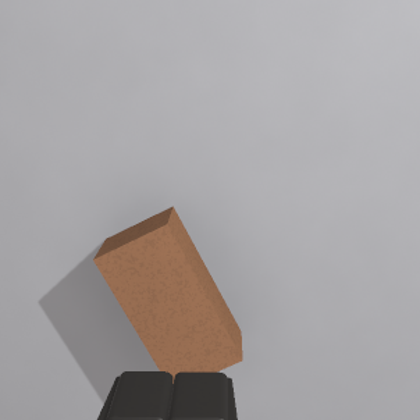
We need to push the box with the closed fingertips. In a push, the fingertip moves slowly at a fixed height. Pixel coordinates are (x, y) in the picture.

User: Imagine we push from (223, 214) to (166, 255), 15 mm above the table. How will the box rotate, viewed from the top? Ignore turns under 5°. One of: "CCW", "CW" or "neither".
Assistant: CCW
